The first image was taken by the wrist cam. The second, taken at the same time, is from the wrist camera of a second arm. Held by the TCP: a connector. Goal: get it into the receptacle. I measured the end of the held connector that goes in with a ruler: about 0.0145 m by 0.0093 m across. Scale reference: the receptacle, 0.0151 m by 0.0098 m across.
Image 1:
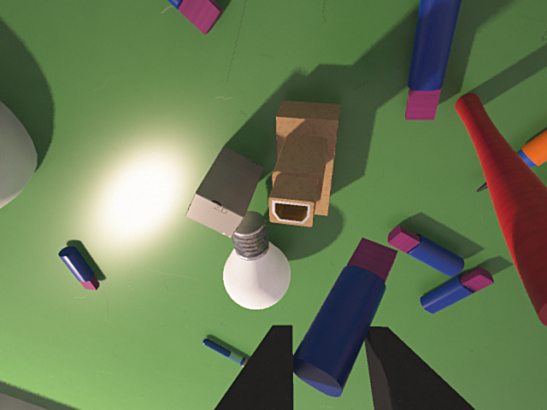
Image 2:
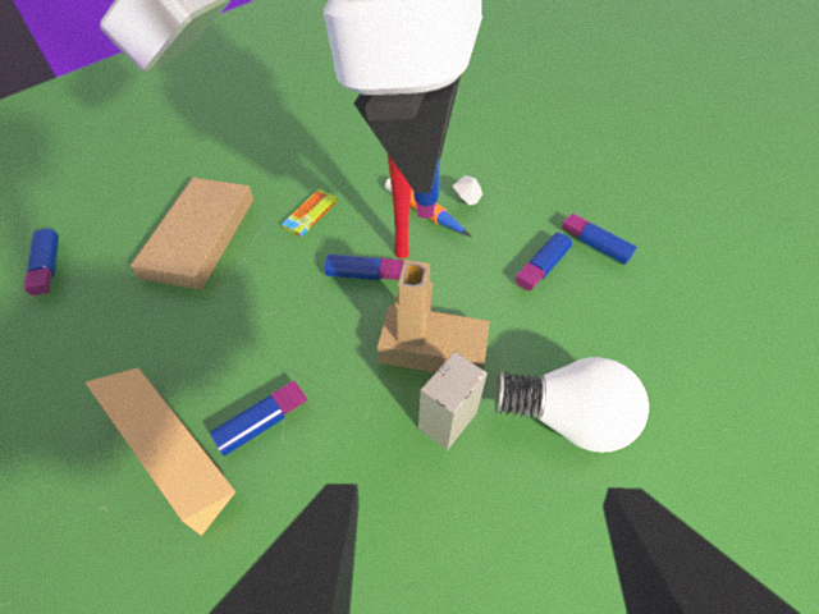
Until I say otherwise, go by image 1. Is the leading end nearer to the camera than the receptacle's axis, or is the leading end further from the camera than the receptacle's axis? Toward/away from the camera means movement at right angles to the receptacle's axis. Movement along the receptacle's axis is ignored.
further

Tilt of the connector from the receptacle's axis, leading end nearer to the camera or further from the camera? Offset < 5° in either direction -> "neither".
neither

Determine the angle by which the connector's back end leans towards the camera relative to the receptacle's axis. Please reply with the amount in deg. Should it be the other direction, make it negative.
1

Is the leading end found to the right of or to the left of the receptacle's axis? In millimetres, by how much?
38 mm right

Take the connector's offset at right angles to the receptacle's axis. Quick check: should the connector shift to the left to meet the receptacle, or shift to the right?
It should shift to the left.

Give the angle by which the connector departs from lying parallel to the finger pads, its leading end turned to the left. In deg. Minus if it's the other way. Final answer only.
-29

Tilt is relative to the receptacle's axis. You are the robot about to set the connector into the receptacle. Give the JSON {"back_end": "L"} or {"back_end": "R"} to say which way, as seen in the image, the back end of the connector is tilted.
{"back_end": "L"}

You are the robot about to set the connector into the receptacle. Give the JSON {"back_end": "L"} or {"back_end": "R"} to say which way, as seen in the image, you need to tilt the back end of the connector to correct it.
{"back_end": "R"}
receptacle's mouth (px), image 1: (290, 212)
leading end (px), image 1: (377, 251)
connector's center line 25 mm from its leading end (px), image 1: (355, 296)
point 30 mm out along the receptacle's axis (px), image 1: (278, 262)
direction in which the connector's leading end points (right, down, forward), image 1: [0.51, -0.56, 0.65]
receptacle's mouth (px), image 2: (414, 275)
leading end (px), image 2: (427, 207)
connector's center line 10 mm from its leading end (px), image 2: (427, 199)
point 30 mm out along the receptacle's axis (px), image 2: (415, 238)
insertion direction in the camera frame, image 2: [-0.01, 0.60, 0.80]
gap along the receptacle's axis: 17 mm
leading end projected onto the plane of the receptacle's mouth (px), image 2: (426, 228)
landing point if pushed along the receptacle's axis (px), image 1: (376, 223)

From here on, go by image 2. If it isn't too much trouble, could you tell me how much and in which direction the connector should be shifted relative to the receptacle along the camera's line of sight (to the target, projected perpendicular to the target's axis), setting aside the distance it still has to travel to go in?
38 mm toward the camera

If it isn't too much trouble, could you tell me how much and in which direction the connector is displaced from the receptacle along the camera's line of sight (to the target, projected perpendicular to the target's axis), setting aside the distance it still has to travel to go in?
38 mm away from the camera
